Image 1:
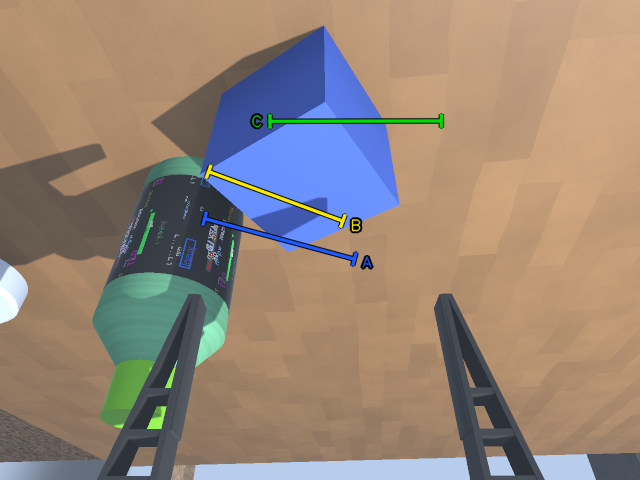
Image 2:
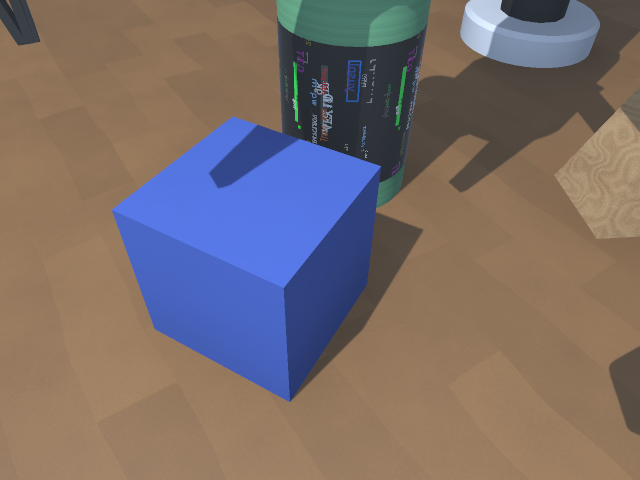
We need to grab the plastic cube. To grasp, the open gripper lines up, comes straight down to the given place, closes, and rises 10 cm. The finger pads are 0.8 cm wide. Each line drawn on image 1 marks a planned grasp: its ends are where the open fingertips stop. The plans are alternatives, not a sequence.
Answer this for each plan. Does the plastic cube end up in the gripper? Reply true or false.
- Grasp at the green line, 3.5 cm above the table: false
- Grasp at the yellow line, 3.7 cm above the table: false
